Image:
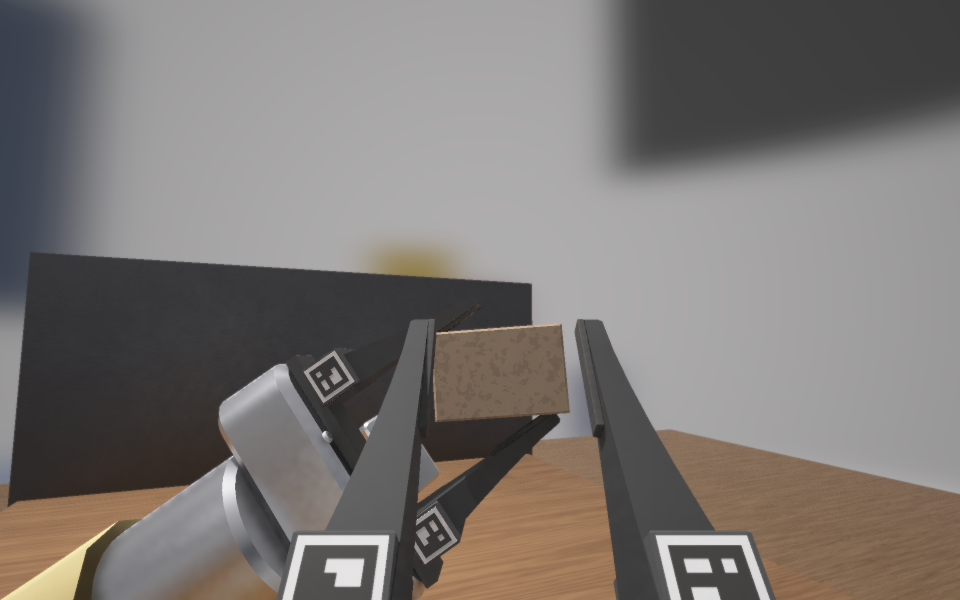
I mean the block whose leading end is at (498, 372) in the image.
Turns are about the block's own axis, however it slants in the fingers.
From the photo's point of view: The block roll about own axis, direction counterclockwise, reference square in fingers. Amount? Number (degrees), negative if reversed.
-31
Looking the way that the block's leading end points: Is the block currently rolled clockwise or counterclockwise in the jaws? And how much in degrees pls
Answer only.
31 deg counterclockwise
